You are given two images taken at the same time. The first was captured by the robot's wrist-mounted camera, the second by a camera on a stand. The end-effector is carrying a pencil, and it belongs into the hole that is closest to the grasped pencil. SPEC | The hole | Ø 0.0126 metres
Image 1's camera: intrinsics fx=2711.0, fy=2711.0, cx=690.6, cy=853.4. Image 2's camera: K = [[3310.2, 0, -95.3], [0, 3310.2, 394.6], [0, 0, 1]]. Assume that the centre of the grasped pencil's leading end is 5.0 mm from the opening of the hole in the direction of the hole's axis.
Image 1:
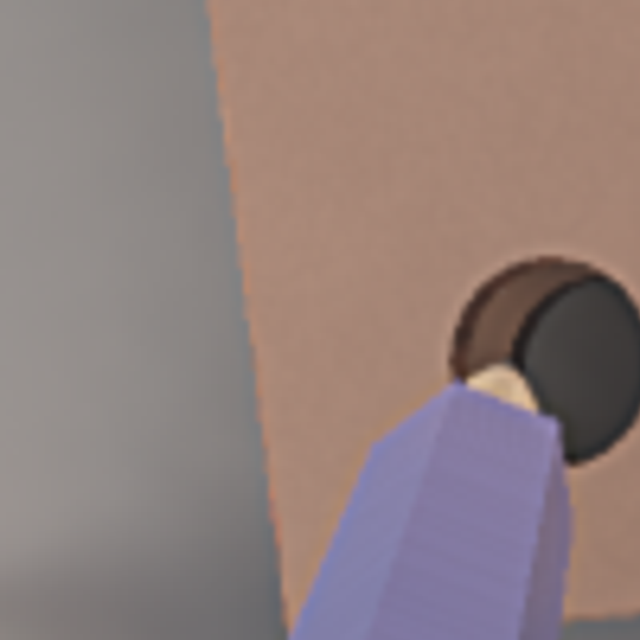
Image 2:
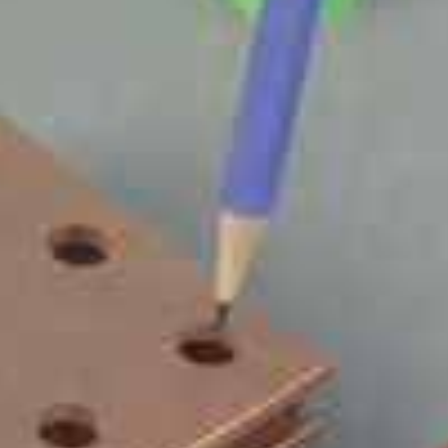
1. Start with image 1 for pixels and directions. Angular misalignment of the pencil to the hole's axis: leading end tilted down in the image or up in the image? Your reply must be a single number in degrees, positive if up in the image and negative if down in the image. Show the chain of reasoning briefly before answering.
Leading end at (506, 370)
30 mm back along its center line: (467, 510)
If it were straight, that would be at (360, 348)
The difference has a component of 161.8 px down in the image
At about 21.11 px/mm, that's 161.8 / 21.11 = 7.7 mm
Its back end leans asin(7.7 / 30) = 15° that way, so its leading end points up in the image
Answer: 15
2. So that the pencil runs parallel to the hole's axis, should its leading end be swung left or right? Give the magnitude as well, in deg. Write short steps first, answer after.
Leading end at (506, 370)
30 mm back along its center line: (467, 510)
If it were straight, that would be at (360, 348)
The difference has a component of 96.7 px right
At about 20.23 px/mm, that's 96.7 / 20.23 = 4.8 mm
Its back end leans asin(4.8 / 30) = 9° that way, so its leading end points left
Answer: right, 9°
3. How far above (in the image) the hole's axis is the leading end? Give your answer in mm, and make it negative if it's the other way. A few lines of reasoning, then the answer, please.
Leading end at (506, 370), hole at (551, 363)
Gap along the axis ≈ 5.0 mm
Pushed straight in, it lands at (525, 373)
Its miss has a component of 9.5 px down in the image
Scale that way ≈ 16.87 px/mm
Offset = 9.5 / 16.87 = 0.6 mm
Answer: -0.6
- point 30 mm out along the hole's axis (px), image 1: (420, 341)
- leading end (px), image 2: (218, 328)
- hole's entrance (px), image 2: (208, 343)
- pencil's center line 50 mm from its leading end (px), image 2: (272, 86)
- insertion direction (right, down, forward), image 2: [-0.04, 0.72, 0.69]
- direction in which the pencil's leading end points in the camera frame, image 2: [-0.16, 0.88, 0.45]
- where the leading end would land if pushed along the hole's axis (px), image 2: (215, 347)
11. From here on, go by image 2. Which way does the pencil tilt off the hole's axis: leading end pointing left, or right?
left
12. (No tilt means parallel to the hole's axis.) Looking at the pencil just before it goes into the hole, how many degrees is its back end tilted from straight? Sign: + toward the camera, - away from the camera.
-17°
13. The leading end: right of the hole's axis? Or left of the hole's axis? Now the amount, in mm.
right, 1.5 mm
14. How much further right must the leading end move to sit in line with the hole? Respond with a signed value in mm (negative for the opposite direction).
-1.5
